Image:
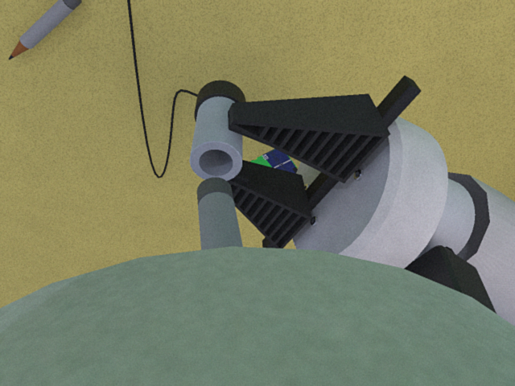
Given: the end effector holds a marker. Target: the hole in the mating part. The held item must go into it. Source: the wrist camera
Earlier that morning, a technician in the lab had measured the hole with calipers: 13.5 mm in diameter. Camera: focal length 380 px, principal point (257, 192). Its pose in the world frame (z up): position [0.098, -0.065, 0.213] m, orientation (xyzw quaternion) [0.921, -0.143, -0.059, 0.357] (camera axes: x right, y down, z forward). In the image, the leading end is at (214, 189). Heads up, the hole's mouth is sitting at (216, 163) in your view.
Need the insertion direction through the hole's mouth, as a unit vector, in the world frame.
[-0.02, 0.02, -1.00]
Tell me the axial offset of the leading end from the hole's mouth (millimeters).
11.9
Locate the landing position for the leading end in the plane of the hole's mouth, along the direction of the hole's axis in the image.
(215, 169)
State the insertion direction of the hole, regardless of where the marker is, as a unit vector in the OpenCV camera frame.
[-0.02, -0.69, 0.73]
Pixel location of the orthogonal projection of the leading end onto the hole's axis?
(214, 183)
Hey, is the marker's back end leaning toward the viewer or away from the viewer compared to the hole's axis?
toward
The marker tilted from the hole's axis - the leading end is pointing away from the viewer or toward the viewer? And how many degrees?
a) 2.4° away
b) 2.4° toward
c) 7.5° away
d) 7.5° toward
c
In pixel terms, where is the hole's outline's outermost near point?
(217, 149)
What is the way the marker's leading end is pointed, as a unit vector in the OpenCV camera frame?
[-0.17, -0.59, 0.79]
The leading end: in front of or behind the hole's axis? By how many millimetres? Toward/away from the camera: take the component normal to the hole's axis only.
3.5 mm behind
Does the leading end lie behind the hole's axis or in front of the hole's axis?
behind
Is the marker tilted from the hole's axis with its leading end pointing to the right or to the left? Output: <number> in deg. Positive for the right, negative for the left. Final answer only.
-7.6
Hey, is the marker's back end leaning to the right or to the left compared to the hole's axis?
right
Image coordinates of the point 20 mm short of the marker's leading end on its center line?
(218, 224)
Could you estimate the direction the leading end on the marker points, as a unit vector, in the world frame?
[-0.20, -0.03, -0.98]
